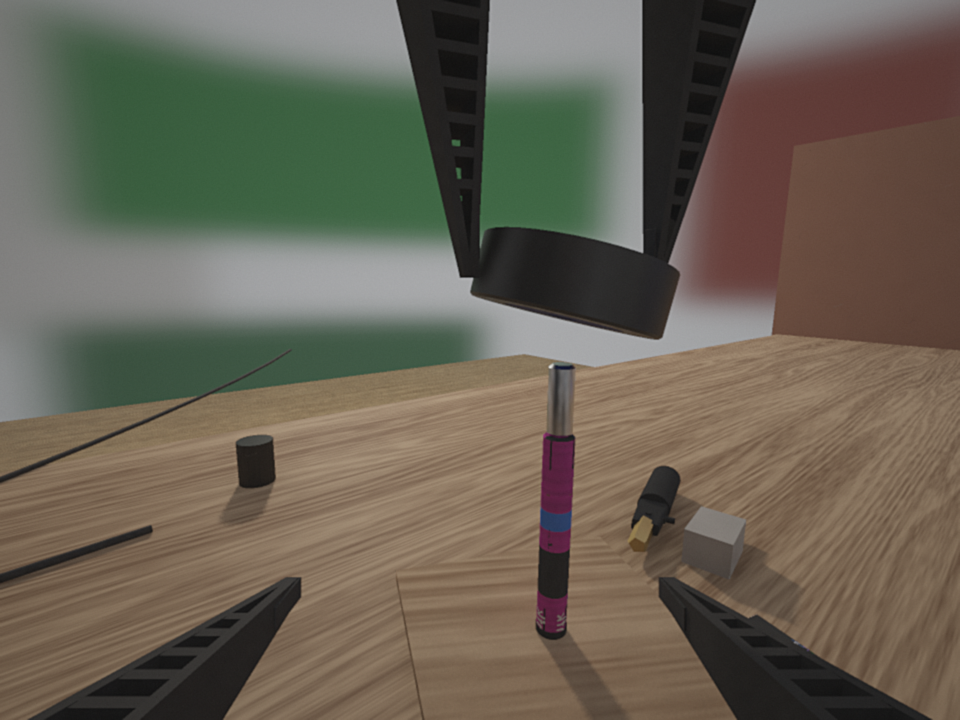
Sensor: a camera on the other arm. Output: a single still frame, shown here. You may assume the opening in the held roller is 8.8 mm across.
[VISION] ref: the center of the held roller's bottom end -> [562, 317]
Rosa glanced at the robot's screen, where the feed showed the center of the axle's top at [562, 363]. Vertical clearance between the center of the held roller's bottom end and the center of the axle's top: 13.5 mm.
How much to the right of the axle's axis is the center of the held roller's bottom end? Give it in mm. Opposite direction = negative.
-0.6

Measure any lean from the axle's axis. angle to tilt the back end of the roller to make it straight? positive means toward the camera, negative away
+6°

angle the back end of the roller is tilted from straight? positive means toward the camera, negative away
-6°

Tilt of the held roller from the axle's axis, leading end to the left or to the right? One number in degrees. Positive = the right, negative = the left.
-12

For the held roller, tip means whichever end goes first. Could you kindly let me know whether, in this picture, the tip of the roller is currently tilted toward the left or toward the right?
The tip is tilted toward the left.

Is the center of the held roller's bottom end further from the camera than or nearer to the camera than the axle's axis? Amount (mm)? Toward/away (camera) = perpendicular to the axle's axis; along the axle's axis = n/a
further, 1.2 mm
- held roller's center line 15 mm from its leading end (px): [575, 266]
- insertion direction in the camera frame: [-0.01, 0.98, 0.17]
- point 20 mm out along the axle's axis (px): [565, 294]
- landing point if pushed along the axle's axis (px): [560, 363]
